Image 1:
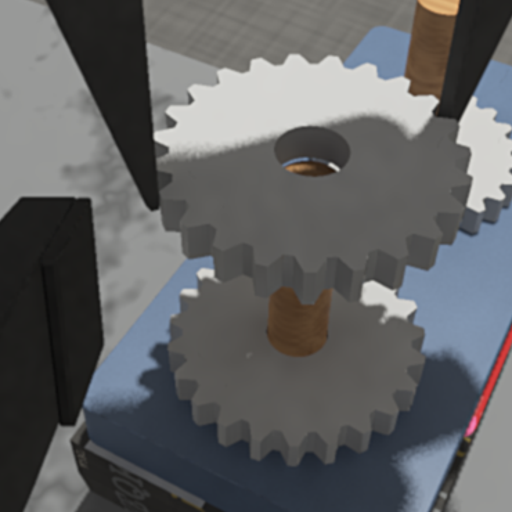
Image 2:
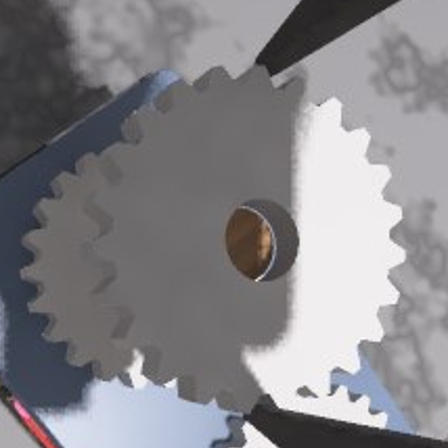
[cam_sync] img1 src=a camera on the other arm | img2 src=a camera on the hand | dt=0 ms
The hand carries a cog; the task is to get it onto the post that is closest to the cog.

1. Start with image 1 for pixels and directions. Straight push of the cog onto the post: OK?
Yes. It's lined up and straight, so guide it straight on.
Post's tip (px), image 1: [309, 184]
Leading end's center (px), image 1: [309, 182]
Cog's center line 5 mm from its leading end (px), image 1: [311, 163]
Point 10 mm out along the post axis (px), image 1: [312, 145]
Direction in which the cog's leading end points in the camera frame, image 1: [-0.03, 0.67, 0.74]
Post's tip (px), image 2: [240, 245]
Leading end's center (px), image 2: [241, 245]
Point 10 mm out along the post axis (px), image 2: [266, 239]
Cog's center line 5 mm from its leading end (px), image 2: [254, 242]
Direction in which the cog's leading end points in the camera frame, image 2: [-0.39, -0.01, 0.92]
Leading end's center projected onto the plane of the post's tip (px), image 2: [240, 245]
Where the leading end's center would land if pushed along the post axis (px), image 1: [309, 184]
